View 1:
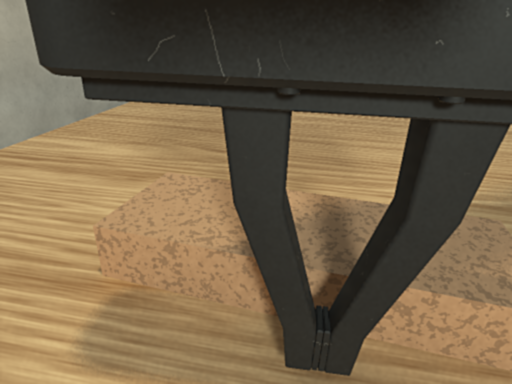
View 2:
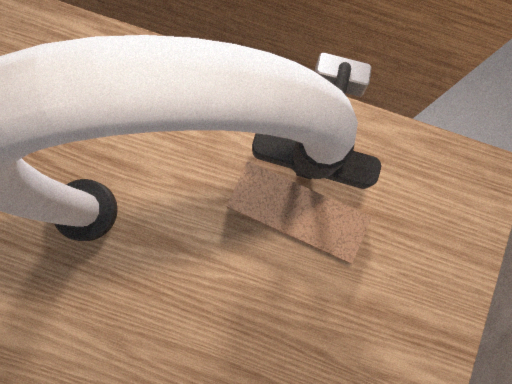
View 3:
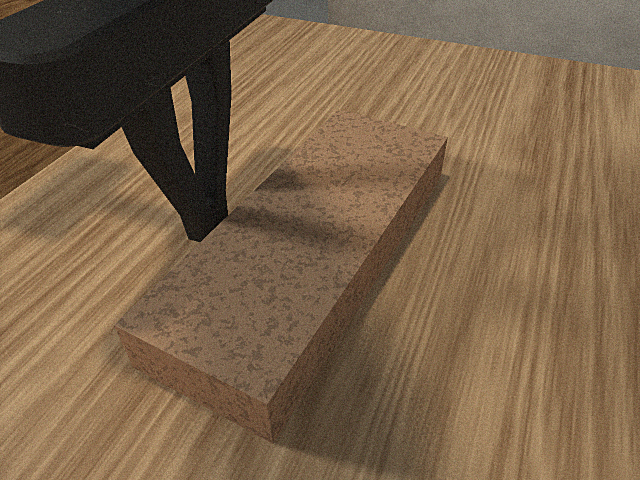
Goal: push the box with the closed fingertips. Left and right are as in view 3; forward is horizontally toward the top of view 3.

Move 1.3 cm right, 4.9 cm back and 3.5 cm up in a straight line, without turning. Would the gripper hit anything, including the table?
Yes.
